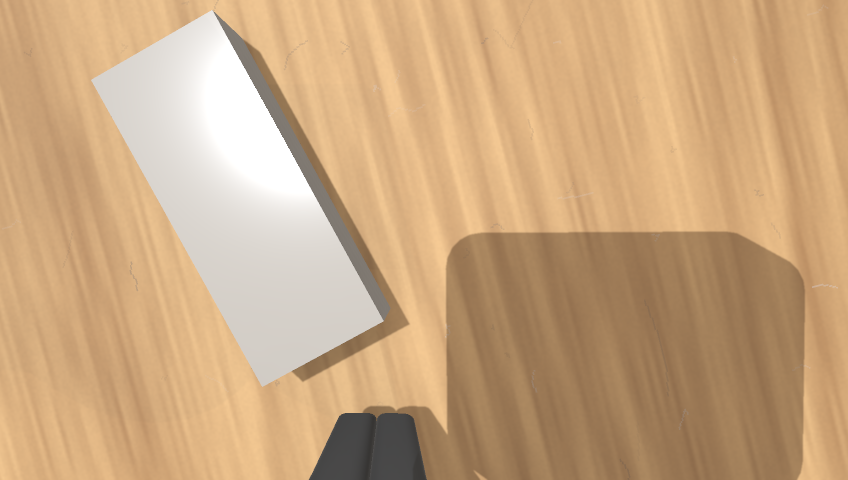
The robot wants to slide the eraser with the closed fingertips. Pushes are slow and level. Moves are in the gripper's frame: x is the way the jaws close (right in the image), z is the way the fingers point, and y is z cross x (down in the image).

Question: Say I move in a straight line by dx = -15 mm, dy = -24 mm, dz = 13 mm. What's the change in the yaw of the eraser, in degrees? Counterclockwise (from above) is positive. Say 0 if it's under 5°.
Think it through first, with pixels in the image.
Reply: The push goes from (378, 432) to (292, 275).
In the image, it goes mostly up.
The center of mass is at (251, 202).
The push's line passes through the center of mass.
Pushing up, through the center of mass, slides it with almost no turn.
Answer: 0

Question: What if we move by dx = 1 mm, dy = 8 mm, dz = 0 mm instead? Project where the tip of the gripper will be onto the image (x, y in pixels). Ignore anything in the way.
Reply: (385, 460)
